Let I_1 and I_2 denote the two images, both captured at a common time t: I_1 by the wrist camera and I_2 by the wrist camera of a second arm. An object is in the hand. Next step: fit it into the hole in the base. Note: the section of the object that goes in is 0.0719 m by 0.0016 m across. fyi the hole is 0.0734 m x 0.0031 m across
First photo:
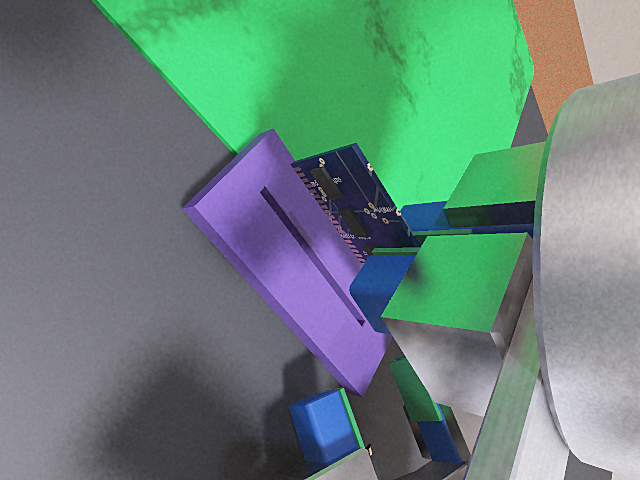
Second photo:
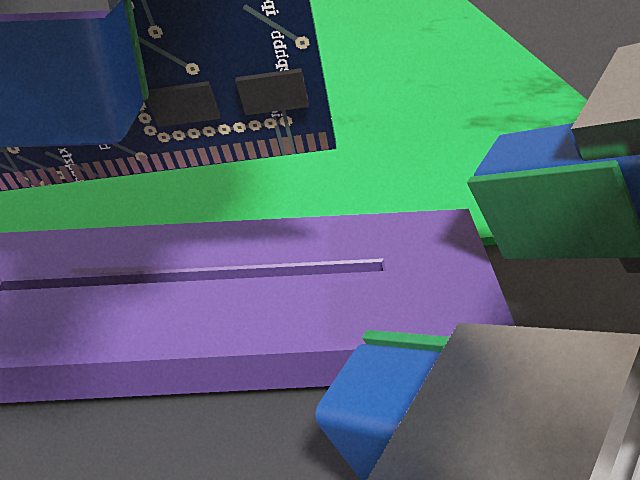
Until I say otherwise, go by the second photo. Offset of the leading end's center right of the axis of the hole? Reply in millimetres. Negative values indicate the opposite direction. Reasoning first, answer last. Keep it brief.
Leading end at [127, 173], hole at [190, 274]
Gap along the axis ≈ 23.1 mm
Pushed straight in, it lands at [152, 279]
Its miss has a component of 38.6 px left
Scale that way ≈ 5.38 px/mm
Offset = 38.6 / 5.38 = 7.2 mm
=> -7.2
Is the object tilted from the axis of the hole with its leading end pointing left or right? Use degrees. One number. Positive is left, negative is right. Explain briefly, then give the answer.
Leading end at [127, 173]
10 mm back along its center line: [105, 127]
If it were straight, that would be at [115, 118]
The difference has a component of 11.6 px left
At about 6.43 px/mm, that's 11.6 / 6.43 = 1.8 mm
Its rear end leans asin(1.8 / 10) = 10° that way, so its leading end points right
=> -10
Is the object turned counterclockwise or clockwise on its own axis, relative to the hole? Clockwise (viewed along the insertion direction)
clockwise
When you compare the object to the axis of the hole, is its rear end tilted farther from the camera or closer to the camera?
closer
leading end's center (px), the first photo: [356, 253]
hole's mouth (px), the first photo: [319, 264]
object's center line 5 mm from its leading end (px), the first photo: [365, 254]
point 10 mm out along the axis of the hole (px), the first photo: [339, 264]
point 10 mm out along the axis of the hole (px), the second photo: [182, 231]
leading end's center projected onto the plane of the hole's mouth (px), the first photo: [308, 253]
